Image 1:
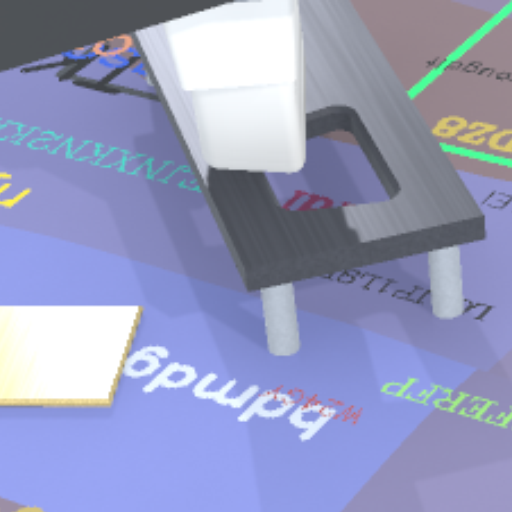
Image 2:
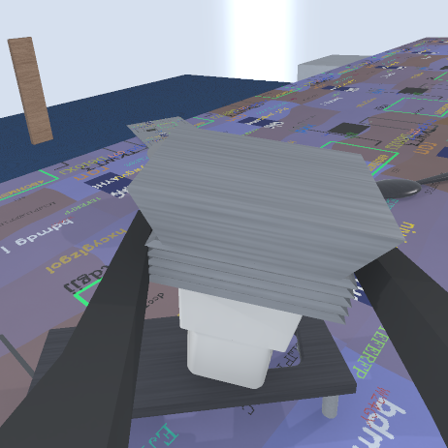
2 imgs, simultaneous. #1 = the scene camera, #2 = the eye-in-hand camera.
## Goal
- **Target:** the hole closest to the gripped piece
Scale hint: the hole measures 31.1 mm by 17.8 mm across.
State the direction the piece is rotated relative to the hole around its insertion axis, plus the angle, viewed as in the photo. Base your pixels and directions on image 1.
clockwise, 16°
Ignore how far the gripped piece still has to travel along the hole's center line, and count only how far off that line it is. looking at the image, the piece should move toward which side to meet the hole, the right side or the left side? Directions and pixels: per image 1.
the right side
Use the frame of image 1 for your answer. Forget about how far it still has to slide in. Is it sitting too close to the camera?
No
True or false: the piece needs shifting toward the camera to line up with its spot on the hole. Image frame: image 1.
True
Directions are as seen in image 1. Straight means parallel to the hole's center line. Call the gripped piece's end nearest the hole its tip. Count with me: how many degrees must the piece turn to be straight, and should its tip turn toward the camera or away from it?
10 degrees, toward the camera.
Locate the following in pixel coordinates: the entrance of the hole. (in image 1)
(319, 160)
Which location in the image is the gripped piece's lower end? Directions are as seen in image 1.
(255, 118)
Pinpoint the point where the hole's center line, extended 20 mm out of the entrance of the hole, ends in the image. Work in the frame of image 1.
(306, 48)
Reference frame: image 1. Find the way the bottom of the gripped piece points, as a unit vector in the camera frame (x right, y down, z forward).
[0.08, 0.66, 0.75]
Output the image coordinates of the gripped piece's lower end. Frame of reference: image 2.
(226, 361)
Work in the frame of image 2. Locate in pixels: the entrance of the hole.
(259, 346)
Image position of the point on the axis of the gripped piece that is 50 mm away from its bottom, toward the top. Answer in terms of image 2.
(250, 237)
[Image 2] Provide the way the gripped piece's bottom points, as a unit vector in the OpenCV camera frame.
[-0.10, 0.90, 0.41]
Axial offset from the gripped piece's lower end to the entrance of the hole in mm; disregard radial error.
2.5 mm
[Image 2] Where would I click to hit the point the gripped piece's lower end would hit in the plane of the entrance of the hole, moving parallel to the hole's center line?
(226, 366)
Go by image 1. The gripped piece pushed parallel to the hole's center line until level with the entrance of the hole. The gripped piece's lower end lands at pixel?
(257, 132)
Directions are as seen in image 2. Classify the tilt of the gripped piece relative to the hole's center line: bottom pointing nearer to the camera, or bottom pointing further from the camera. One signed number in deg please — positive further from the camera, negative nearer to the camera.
1
